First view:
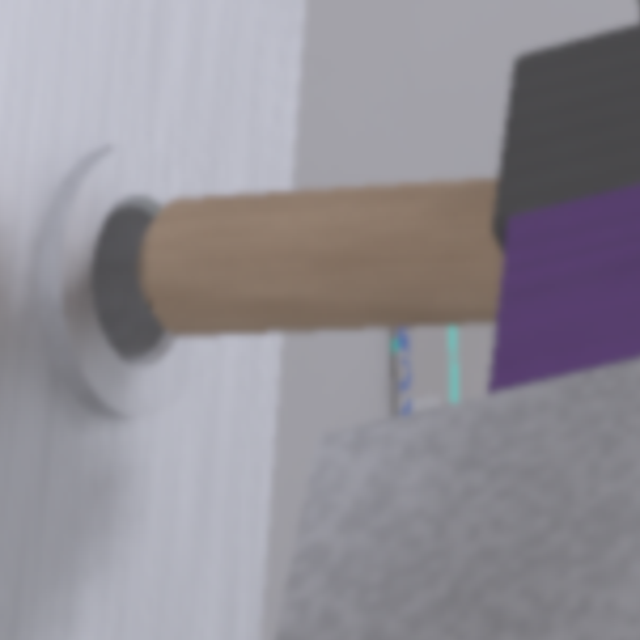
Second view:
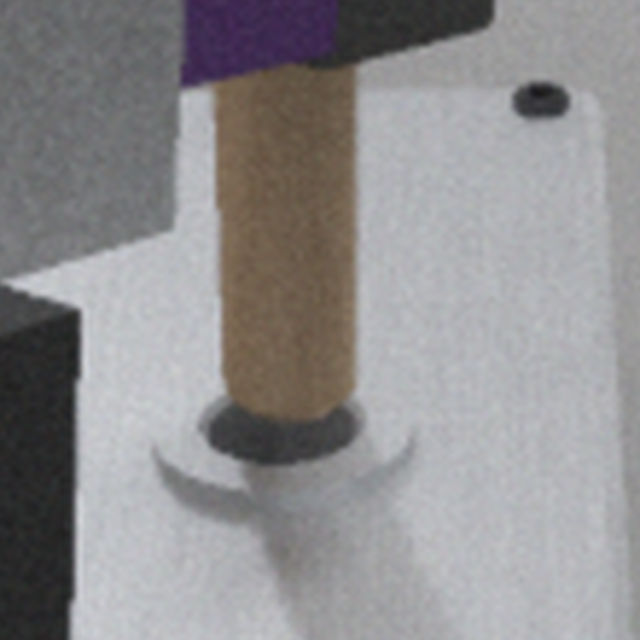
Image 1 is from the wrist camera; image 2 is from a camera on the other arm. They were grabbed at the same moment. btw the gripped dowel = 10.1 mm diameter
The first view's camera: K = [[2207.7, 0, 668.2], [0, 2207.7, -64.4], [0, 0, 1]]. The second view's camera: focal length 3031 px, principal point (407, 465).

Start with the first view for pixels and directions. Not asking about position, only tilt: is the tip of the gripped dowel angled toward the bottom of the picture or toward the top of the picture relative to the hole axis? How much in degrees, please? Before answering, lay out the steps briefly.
Tip at (163, 268)
20 mm back along its center line: (412, 254)
If it were straight, that would be at (409, 247)
The difference has a component of 7.5 px toward the bottom of the picture
At about 14.34 px/mm, that's 7.5 / 14.34 = 0.5 mm
Its rear end leans asin(0.5 / 20) = 1° that way, so its tip points toward the top of the picture
Final answer: up, 1°
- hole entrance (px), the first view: (141, 280)
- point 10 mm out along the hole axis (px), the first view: (261, 270)
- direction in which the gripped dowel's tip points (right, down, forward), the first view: [-0.95, 0.09, 0.31]
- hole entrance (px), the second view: (282, 421)
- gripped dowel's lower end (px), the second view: (291, 398)
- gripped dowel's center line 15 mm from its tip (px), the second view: (287, 220)
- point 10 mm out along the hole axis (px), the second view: (276, 303)
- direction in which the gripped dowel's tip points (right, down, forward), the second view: [0.00, 0.84, 0.54]
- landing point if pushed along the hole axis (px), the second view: (291, 414)
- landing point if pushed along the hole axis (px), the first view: (147, 269)
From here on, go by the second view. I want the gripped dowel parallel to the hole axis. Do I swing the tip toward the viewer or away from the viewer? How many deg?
toward, 1°
